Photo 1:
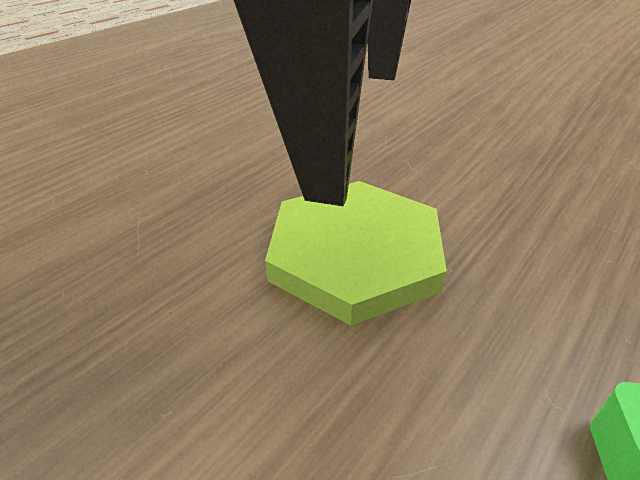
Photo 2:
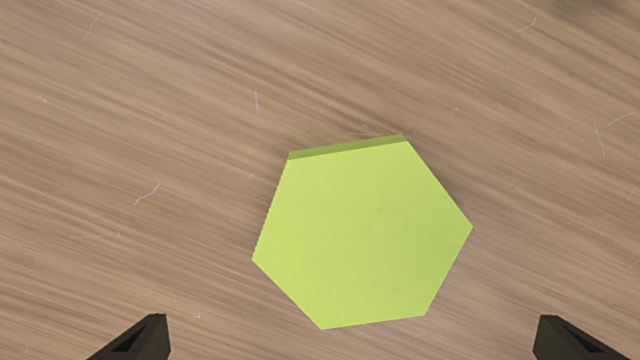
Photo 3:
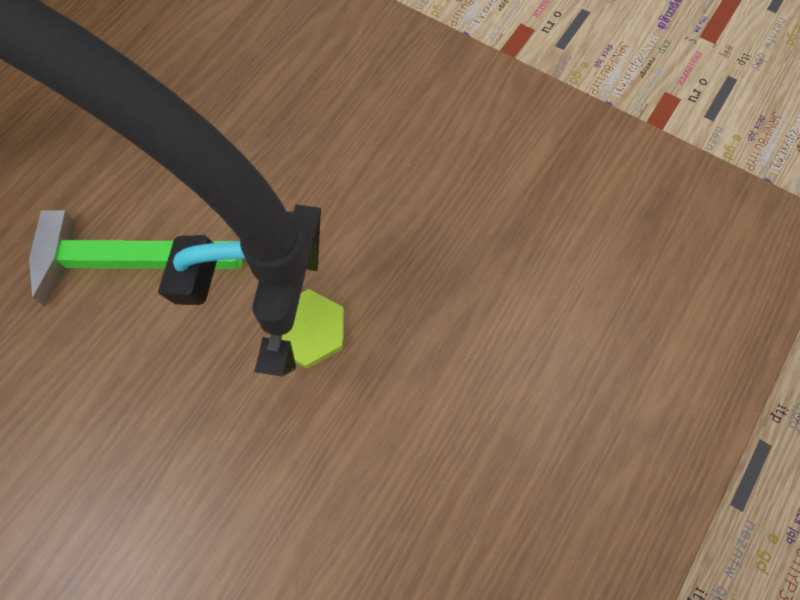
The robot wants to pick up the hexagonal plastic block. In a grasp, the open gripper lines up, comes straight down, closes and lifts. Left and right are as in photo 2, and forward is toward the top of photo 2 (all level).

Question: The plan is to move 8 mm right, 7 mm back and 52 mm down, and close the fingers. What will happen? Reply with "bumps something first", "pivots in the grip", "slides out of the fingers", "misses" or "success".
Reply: success

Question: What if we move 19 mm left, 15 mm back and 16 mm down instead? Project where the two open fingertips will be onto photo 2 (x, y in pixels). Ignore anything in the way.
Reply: (132, 336) and (443, 336)

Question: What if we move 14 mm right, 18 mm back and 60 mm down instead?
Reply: (256, 272) and (490, 273)
